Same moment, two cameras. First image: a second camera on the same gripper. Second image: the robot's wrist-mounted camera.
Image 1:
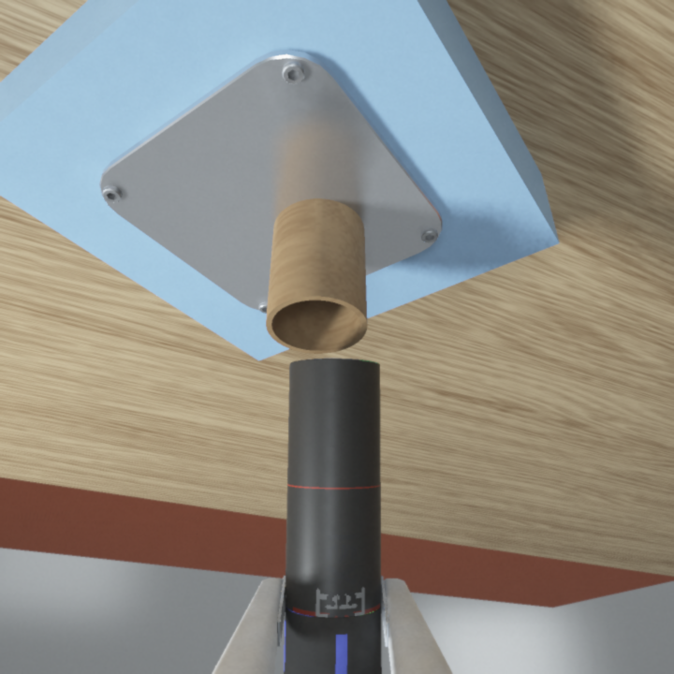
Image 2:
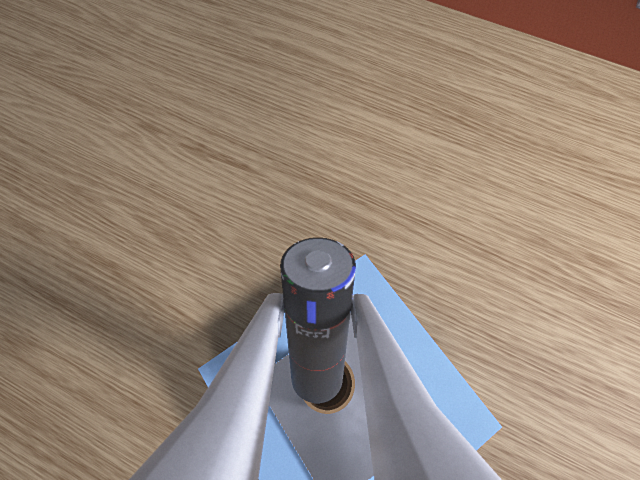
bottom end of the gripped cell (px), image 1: [334, 363]
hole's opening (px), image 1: [316, 326]
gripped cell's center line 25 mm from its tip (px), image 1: [334, 473]
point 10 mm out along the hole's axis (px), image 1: [315, 363]
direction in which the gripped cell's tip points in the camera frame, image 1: [0.01, -0.99, 0.16]
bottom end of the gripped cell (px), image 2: [317, 377]
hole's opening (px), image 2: [327, 383]
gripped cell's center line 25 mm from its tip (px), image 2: [317, 346]
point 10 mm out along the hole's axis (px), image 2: [327, 382]
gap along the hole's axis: 8.8 mm
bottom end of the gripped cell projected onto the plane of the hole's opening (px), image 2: [317, 378]
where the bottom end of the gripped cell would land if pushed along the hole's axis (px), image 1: [335, 331]

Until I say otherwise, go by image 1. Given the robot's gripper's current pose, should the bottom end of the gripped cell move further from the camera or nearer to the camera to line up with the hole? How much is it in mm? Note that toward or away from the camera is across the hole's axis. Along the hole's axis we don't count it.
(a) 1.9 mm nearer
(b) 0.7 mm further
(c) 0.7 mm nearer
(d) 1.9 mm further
a

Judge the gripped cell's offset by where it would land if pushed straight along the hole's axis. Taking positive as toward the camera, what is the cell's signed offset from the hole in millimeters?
-1.9 mm

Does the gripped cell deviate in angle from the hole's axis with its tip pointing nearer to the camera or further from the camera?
nearer

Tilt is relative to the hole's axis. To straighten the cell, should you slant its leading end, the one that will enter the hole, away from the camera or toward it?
away

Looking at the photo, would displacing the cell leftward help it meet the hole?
Yes

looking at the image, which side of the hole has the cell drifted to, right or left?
right
